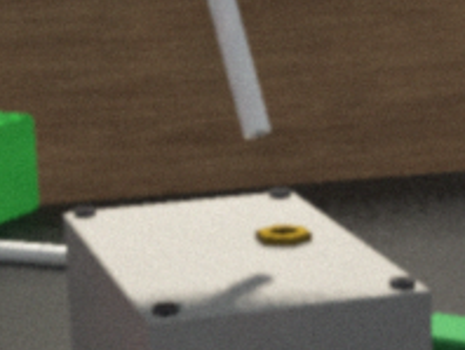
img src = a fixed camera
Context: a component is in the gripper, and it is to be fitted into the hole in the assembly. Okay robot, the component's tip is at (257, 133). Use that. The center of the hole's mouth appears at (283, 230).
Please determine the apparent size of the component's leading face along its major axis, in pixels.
26
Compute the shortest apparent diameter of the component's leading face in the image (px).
6
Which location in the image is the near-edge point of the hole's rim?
(283, 234)
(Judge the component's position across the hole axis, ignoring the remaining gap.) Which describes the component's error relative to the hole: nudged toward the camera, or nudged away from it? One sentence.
It's nudged toward the camera.
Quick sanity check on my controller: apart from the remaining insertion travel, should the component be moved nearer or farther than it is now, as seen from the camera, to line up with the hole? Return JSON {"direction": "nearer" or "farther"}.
{"direction": "farther"}
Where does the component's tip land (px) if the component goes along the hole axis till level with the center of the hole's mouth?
(260, 239)
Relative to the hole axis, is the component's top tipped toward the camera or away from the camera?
away
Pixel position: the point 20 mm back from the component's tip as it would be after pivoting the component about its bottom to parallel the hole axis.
(255, 58)
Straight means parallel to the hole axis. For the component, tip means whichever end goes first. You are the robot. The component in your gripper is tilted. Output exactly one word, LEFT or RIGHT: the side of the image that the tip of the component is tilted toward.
RIGHT
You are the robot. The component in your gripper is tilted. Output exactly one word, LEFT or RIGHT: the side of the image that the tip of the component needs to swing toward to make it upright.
LEFT
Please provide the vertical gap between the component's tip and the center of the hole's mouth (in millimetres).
28.8
